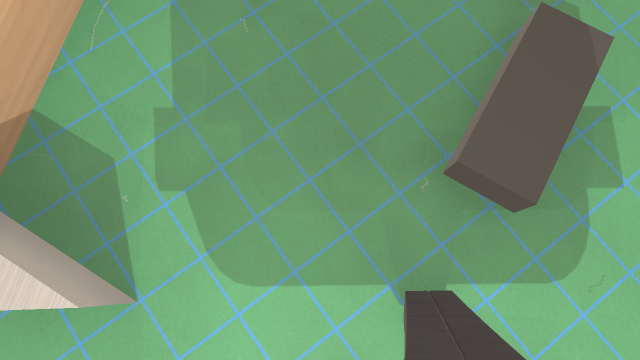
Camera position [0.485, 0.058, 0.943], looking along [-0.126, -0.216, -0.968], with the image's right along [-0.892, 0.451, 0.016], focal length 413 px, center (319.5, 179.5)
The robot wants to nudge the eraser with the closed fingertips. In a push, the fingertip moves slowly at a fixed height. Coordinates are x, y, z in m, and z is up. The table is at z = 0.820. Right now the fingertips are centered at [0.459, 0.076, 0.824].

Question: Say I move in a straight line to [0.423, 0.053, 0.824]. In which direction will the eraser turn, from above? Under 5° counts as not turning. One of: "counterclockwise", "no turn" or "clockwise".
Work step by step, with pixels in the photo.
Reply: The push goes from [427, 302] to [490, 176].
In the photo, it goes mostly up.
The center of mass is at [527, 105]. Projected to the push's height, it's at [523, 109].
The push's line passes through the center of mass.
Pushing up, through the center of mass, slides it with almost no turn.
Answer: no turn

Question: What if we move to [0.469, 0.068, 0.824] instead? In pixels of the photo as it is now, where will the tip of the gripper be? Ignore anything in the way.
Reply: [380, 294]
